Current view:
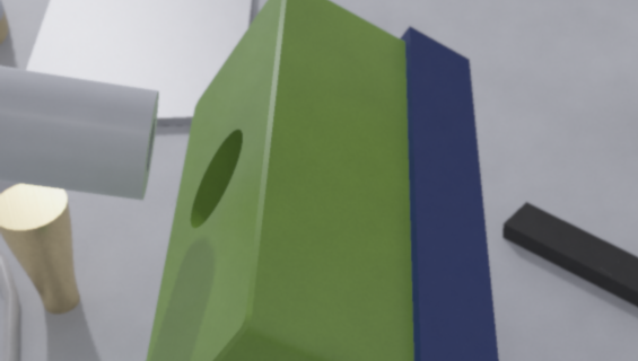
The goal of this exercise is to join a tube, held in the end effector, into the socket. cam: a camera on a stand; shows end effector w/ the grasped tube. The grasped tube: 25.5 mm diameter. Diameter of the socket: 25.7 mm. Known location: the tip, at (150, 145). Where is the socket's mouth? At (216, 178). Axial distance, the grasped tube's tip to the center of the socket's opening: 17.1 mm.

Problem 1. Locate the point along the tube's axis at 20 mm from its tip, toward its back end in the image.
(59, 132)

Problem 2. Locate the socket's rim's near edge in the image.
(228, 184)

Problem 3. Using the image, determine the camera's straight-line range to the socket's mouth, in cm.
28.2 cm

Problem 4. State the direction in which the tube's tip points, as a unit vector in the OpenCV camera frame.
[0.97, 0.14, 0.22]

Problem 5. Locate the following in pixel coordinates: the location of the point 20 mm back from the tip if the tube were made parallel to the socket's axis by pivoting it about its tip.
(66, 107)

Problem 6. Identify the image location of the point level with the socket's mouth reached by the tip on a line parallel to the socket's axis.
(218, 176)

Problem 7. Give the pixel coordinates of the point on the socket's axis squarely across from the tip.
(148, 147)

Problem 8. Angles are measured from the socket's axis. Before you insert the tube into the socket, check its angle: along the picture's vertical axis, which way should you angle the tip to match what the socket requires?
Down

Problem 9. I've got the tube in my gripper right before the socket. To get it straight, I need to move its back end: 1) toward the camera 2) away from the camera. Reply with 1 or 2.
1

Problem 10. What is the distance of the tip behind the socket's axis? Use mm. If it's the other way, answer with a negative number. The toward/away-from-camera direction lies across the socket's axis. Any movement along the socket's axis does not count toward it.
-0.8

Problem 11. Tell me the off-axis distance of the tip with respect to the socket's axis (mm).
1.1
